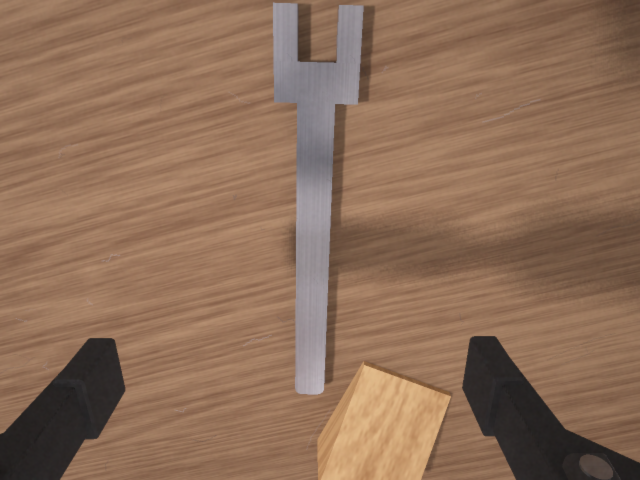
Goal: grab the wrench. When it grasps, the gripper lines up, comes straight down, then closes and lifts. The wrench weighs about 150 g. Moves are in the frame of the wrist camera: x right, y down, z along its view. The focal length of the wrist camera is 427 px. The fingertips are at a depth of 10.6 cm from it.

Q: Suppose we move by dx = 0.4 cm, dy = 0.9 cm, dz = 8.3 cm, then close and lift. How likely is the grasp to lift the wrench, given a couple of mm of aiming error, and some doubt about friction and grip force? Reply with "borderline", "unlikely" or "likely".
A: likely

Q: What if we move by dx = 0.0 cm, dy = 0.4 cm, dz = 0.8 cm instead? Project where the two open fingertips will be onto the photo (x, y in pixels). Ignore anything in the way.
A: (134, 369) and (455, 367)

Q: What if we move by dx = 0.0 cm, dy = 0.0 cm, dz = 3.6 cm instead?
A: (171, 333) and (428, 331)
